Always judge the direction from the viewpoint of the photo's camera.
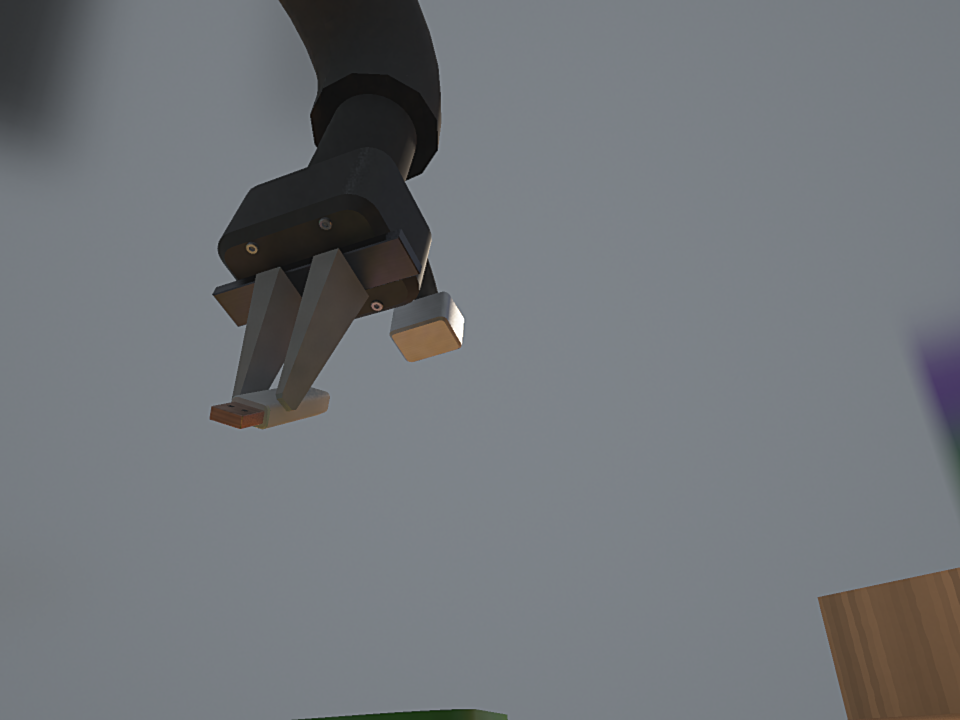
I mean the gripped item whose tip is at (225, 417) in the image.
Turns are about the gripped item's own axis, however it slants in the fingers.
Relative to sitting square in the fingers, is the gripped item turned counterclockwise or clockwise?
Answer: clockwise
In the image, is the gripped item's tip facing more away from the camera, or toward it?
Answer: toward
